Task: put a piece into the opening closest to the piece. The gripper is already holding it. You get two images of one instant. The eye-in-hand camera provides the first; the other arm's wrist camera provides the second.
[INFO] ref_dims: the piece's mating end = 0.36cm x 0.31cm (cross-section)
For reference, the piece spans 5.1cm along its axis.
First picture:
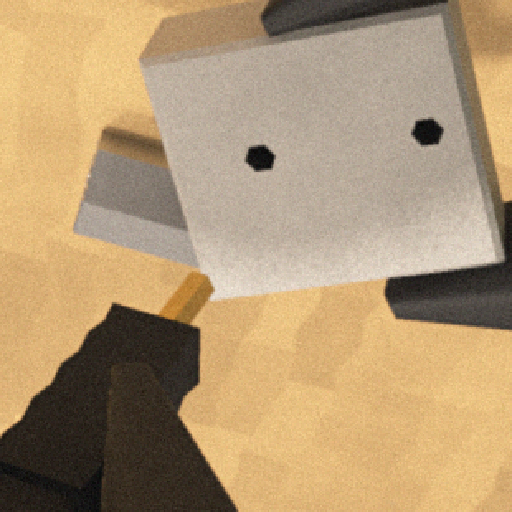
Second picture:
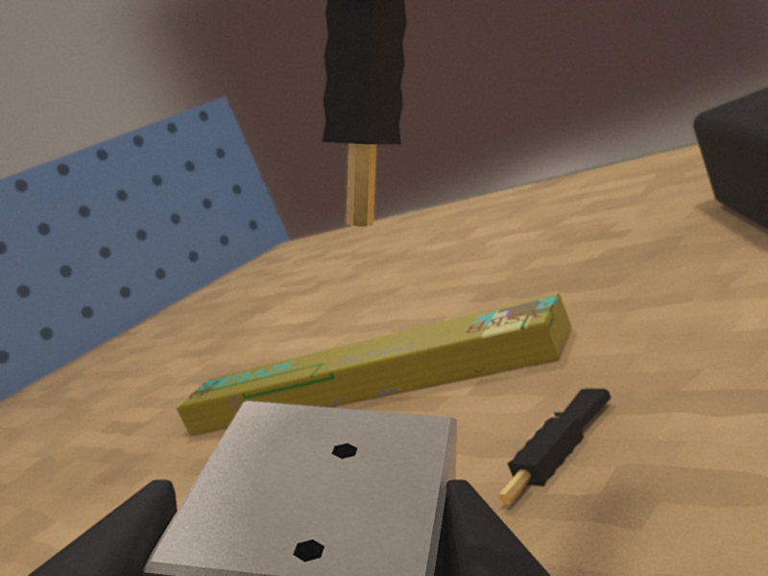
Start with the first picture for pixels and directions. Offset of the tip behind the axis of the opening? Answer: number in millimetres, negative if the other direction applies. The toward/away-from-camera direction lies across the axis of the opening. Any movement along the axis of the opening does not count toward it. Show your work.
The first picture: tip at (199, 285), opening at (260, 158)
The second picture: tip at (359, 225), opening at (344, 450)
Let g be the gap along the axis, d the offset away from the first picture's camera, and s the offset to the right in the first picture
s ≈ -1.8 mm
In the first picture it looks 14.4 mm out along the axis: 0.47 g + 0.88 d + 0.01 s = 14.4
In the second picture it looks 29.0 mm out along the axis: 0.82 g + 0.41 d - 0.41 s = 29.0
Solving: g = 35.8 mm, d = -2.8 mm
=> -2.8

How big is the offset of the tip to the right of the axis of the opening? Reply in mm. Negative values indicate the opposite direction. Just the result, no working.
-1.8

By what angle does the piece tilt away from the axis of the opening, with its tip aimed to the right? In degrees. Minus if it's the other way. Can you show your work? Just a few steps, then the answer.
Tip at (199, 285)
30 mm back along its center line: (58, 470)
If it were straight, that would be at (132, 474)
The difference has a component of 71.2 px to the left
At about 11.81 px/mm, that's 71.2 / 11.81 = 6.0 mm
Its back end leans asin(6.0 / 30) = 12° that way, so its tip points to the right
=> +12

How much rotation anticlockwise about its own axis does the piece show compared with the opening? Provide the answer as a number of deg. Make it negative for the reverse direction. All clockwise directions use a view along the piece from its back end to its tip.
-17

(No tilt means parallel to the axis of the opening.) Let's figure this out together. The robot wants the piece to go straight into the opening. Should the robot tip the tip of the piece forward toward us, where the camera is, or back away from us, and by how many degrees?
Back away from us, 6 degrees.

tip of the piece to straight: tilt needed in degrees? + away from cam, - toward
+6°
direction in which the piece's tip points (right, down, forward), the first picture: [0.42, -0.36, 0.83]
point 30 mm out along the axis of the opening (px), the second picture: (337, 265)
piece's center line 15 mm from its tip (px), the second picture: (363, 108)
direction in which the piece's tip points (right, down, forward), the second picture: [-0.04, 0.98, 0.19]
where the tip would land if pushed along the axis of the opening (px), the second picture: (365, 452)
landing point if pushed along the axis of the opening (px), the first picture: (253, 136)

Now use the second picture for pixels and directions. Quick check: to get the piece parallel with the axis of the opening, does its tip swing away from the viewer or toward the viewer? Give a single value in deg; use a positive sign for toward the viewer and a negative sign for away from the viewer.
-12

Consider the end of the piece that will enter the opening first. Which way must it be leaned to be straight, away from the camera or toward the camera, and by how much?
Away from the camera, 12°
